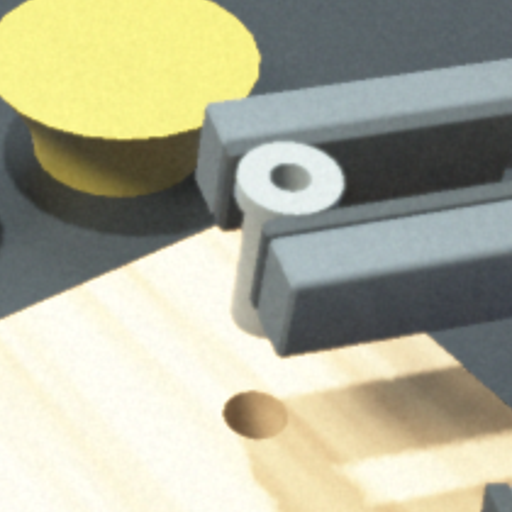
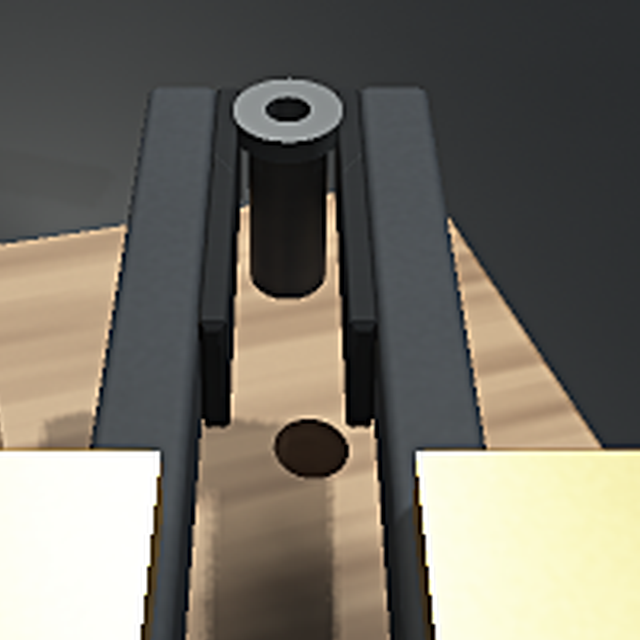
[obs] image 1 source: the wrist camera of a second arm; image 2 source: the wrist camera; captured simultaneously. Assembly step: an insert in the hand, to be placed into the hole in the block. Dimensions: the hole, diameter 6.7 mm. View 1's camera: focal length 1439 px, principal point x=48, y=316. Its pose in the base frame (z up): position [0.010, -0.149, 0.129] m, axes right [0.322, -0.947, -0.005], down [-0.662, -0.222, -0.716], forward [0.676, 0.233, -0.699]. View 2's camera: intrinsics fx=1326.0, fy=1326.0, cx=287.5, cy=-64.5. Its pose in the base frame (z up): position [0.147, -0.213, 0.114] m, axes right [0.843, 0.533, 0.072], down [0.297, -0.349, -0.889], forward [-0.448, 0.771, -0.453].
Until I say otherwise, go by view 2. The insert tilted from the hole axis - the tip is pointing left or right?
Right

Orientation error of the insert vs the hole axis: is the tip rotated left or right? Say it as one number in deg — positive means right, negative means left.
4
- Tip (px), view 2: x=287, y=273
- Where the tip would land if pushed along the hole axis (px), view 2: x=273, y=427
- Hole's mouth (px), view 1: x=255, y=414
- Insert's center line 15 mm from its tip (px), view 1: x=287, y=192
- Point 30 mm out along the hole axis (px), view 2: x=341, y=177
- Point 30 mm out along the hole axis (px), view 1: x=288, y=183
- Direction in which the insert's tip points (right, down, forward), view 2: [0.00, 0.89, 0.46]
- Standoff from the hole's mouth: 18.0 mm
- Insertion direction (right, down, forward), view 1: [0.00, 0.72, 0.70]
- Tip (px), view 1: x=264, y=313
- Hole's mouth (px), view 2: x=311, y=448

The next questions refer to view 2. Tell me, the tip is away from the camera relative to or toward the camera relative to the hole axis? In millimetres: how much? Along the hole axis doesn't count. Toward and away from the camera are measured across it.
Away, 1.8 mm
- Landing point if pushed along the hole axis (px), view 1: x=246, y=443
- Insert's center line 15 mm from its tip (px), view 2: x=287, y=127
